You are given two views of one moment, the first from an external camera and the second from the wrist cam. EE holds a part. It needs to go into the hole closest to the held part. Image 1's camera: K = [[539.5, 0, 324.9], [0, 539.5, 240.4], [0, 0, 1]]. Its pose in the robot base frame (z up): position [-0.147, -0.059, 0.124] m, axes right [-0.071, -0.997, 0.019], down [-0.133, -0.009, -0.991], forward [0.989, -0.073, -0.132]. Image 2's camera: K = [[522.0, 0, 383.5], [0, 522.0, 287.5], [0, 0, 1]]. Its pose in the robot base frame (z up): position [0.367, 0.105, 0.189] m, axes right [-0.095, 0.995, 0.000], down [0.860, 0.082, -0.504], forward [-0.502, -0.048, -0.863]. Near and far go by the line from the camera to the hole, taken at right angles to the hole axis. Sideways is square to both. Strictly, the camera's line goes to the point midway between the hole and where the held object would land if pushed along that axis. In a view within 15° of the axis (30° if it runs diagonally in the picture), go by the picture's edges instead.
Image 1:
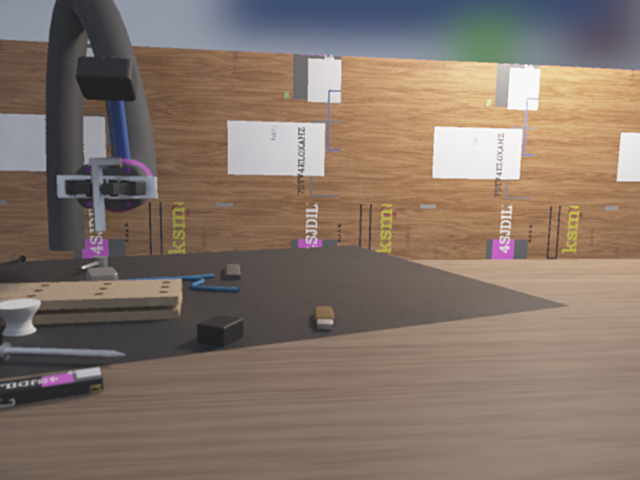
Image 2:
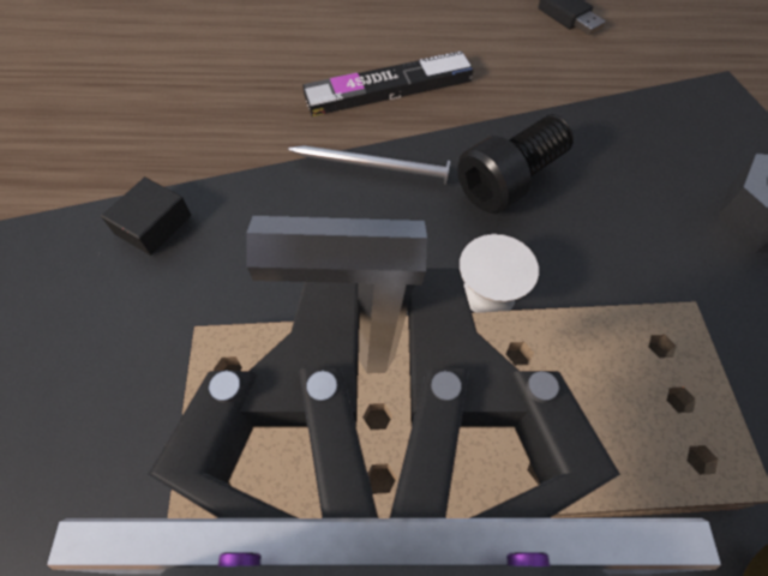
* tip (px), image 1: [99, 231]
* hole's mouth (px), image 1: [102, 288]
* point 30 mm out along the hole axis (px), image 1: [101, 254]
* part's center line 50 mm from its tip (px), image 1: [96, 172]
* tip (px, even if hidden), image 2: [376, 357]
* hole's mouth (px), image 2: [377, 416]
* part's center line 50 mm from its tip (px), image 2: [388, 273]
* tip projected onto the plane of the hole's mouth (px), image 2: [378, 415]
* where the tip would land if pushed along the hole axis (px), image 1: [102, 288]
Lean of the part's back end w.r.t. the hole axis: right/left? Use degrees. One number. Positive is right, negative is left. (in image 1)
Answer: -1
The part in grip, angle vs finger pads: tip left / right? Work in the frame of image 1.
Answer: right
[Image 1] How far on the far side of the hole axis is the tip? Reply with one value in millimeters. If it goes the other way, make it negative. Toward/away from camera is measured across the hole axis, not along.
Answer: 0
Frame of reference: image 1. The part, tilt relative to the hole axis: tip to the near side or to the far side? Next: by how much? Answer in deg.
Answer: near side, 8°
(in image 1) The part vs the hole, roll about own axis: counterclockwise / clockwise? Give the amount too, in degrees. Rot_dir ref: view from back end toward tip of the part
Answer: clockwise, 3°
